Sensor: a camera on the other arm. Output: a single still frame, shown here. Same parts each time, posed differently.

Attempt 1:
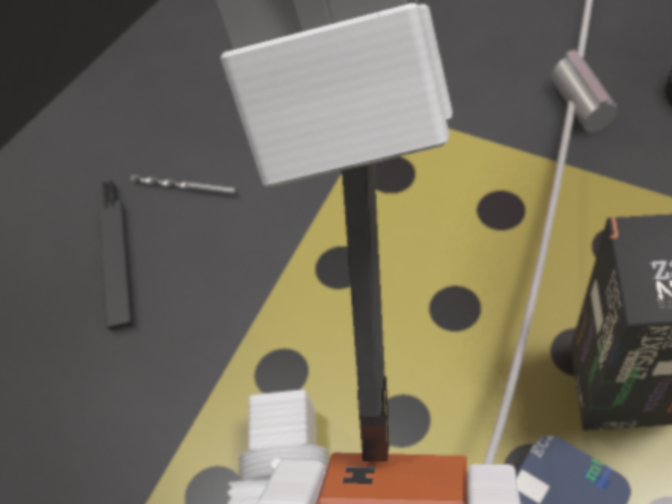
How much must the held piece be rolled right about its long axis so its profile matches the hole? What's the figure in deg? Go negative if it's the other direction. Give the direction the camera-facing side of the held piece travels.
0
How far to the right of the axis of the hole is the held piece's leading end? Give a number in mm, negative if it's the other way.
3.5
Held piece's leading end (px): (376, 453)
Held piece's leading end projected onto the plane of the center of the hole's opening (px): (376, 463)

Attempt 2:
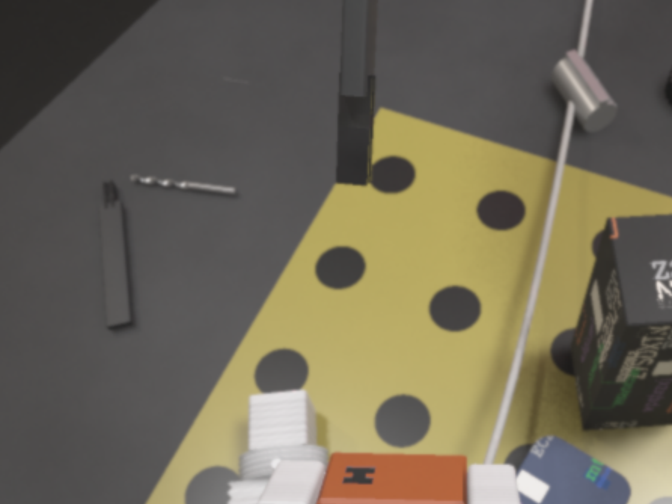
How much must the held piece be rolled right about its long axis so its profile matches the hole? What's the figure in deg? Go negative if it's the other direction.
1
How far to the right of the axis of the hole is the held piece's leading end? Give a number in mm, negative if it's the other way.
1.2
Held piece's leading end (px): (353, 182)
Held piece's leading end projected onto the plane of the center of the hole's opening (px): (365, 472)

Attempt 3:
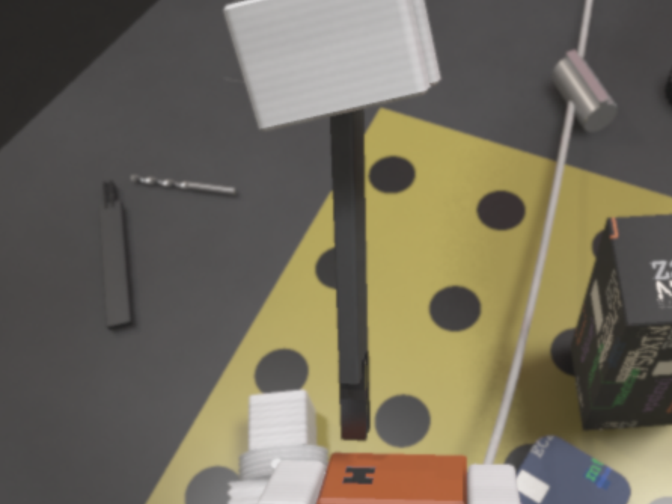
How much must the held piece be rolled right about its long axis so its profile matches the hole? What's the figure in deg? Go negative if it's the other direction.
2
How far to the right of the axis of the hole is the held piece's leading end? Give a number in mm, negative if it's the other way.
-0.3
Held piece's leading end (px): (355, 434)
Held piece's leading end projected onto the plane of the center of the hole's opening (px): (357, 462)

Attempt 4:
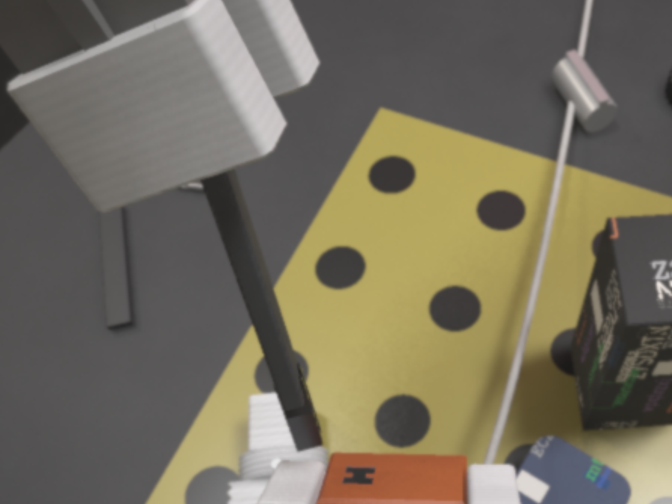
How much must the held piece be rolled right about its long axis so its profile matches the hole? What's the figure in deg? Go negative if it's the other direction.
-15
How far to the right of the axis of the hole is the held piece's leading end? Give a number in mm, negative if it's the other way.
-8.9
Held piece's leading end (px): (309, 439)
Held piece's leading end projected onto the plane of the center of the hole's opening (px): (311, 473)

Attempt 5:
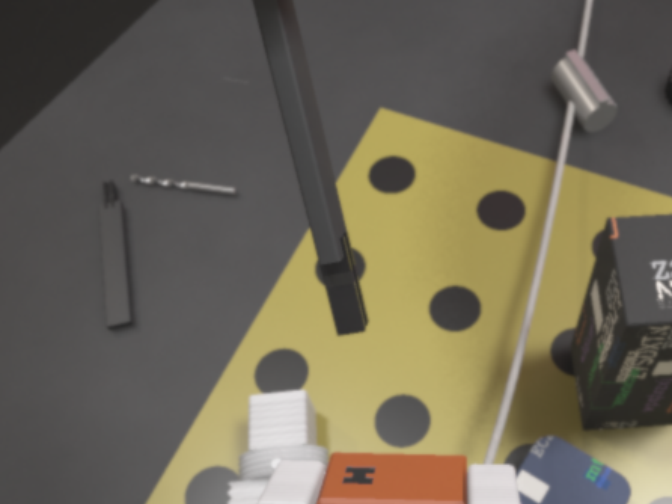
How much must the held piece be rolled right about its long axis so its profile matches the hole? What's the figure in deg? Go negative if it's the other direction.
0
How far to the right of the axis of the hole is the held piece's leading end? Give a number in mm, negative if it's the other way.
0.2
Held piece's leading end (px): (353, 329)
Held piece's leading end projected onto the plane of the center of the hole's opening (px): (360, 475)

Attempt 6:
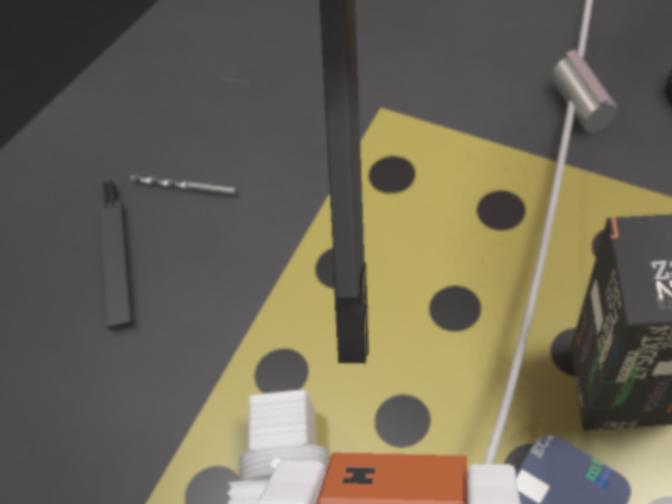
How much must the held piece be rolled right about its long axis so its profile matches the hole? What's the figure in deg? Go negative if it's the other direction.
0
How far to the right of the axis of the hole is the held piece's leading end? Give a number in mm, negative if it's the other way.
0.0
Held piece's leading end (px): (353, 358)
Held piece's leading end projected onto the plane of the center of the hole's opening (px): (359, 475)

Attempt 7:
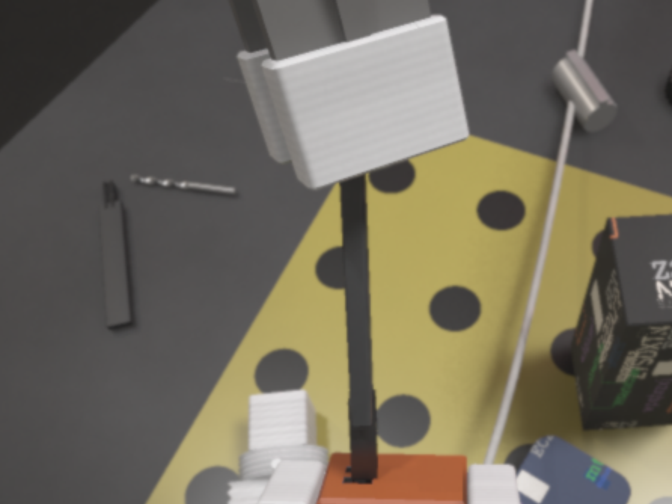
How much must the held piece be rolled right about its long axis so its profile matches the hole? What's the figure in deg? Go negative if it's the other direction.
-5
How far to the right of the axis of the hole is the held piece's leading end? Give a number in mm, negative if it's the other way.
1.2
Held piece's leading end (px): (365, 472)
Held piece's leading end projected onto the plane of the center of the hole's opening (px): (365, 473)

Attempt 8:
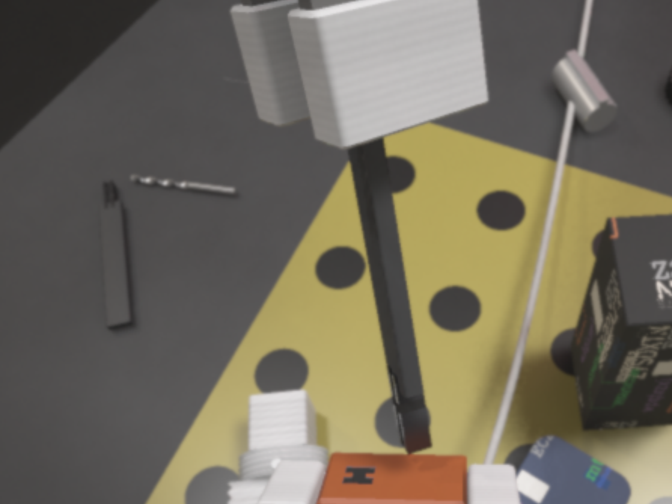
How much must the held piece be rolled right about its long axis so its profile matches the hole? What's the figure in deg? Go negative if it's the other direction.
-22
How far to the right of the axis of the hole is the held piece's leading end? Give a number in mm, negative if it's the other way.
10.9
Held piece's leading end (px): (416, 445)
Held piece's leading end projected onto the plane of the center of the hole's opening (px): (416, 472)
